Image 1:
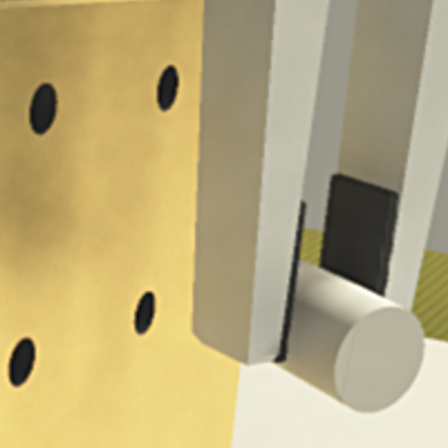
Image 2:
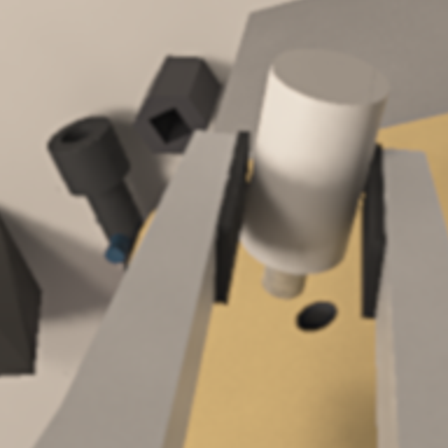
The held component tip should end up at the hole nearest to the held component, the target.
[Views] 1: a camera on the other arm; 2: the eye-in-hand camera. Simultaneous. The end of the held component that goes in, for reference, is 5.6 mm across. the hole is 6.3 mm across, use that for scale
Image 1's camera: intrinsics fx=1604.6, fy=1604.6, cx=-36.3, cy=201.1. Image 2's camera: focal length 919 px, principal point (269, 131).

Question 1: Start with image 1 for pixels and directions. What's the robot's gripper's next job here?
Swing the held component's tail end 10° up in the image and 27° away from the camera, pivoting on its leading end. Move the held component 6.9 mm down in the image and 1.9 mm away from the camera. Then guide it straight in.
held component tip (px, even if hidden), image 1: (230, 281)
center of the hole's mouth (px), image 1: (145, 313)
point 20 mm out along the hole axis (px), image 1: (279, 346)
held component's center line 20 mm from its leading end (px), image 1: (325, 331)
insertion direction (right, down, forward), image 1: [-0.82, -0.18, 0.55]
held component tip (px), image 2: (282, 285)
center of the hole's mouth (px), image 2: (316, 316)
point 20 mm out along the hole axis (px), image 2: (269, 203)
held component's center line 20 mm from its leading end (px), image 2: (313, 152)
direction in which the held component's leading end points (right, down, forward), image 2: [-0.17, 0.85, 0.49]
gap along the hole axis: 12.0 mm
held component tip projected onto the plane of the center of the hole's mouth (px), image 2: (311, 353)
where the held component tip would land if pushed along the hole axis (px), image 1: (150, 263)
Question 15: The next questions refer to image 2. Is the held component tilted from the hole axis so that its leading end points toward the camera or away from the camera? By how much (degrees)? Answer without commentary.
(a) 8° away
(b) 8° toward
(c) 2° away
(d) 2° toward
a
